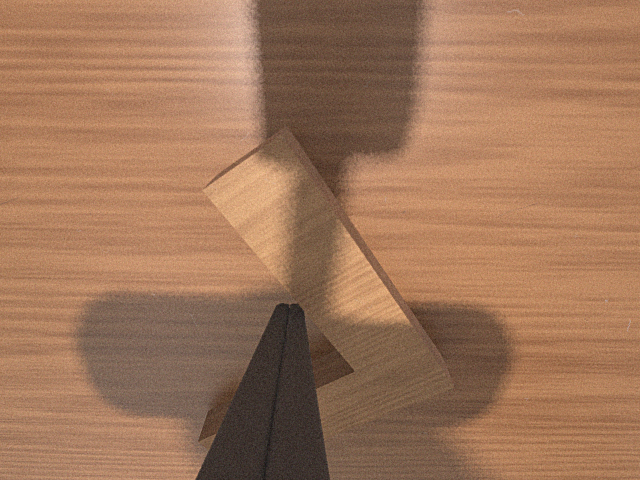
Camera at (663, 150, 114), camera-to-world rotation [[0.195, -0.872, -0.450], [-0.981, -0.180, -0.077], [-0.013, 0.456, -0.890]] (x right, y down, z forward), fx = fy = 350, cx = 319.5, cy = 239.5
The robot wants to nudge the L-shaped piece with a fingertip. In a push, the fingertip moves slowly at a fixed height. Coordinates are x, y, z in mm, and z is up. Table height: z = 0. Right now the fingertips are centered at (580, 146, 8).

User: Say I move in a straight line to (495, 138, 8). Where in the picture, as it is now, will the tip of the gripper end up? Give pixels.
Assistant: (280, 446)

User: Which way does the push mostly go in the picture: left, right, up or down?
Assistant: down

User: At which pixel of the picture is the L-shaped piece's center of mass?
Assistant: (321, 347)

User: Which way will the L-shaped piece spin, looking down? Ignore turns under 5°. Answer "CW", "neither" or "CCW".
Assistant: CCW
